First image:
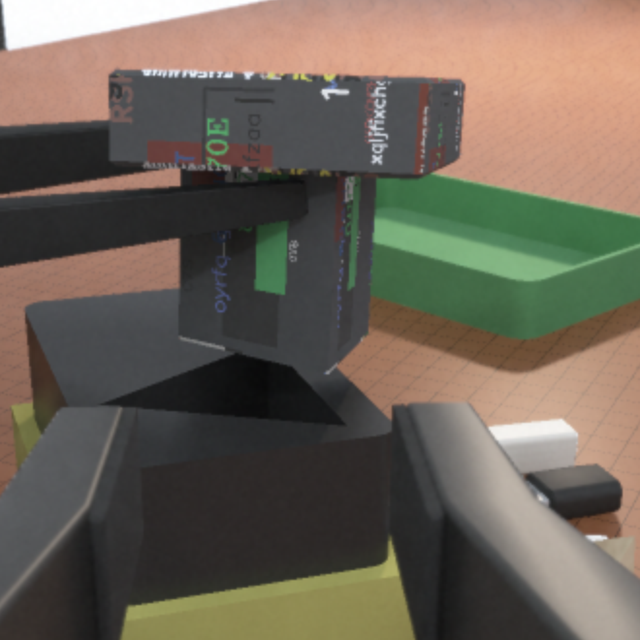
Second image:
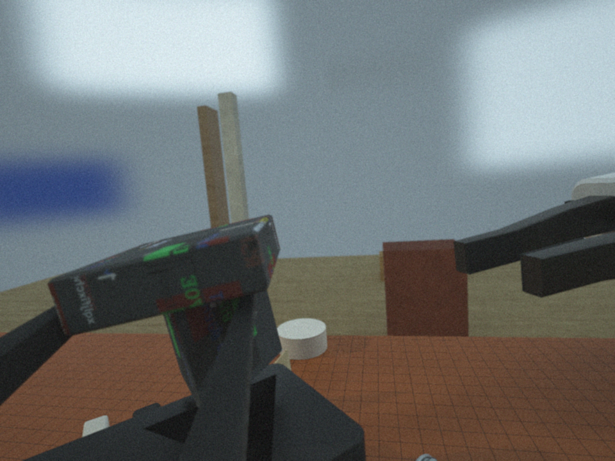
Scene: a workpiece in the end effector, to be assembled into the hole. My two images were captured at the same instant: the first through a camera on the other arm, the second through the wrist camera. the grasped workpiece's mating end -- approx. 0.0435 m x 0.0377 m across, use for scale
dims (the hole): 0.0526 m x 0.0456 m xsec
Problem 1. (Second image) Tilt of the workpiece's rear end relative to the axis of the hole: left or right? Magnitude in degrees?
left, 8 degrees

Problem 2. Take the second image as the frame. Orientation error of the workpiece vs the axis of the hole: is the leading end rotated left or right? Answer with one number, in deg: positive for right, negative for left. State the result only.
8

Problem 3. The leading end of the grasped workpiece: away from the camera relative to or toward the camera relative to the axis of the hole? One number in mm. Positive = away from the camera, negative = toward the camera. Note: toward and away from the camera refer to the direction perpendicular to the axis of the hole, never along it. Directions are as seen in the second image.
11.4

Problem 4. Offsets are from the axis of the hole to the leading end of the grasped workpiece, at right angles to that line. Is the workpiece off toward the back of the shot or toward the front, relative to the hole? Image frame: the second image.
Toward the back

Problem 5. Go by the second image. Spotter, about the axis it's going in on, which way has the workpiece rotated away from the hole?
Clockwise

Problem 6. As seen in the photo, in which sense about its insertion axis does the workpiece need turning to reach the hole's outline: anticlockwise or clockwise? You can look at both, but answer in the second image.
anticlockwise

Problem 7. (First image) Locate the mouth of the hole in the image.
(237, 388)

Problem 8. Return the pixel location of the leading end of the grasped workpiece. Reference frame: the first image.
(291, 348)

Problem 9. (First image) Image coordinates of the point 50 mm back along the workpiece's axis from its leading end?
(300, 101)

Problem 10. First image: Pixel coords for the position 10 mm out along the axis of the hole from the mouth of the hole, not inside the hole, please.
(237, 343)

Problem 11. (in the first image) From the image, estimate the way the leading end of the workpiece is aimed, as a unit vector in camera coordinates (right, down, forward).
[-0.03, 0.95, 0.30]

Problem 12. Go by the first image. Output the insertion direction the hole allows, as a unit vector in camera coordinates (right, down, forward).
[0.01, 0.90, 0.44]

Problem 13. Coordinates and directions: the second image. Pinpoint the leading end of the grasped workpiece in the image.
(225, 378)

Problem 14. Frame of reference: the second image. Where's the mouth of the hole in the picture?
(231, 418)

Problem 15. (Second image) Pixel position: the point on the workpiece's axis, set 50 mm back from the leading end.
(189, 252)

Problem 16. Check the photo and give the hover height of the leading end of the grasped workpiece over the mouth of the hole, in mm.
8.8 mm

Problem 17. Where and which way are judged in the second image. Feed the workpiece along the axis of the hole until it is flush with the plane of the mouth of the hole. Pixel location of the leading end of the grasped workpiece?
(227, 400)

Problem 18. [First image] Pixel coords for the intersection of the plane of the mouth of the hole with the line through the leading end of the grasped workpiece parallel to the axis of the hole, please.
(291, 386)

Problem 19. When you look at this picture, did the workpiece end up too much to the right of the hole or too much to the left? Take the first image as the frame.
right

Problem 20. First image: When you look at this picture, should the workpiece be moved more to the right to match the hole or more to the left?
left

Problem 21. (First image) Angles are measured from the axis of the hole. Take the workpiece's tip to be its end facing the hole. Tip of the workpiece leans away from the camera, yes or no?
No

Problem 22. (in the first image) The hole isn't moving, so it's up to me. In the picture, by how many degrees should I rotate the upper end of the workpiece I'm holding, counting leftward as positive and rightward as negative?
2°
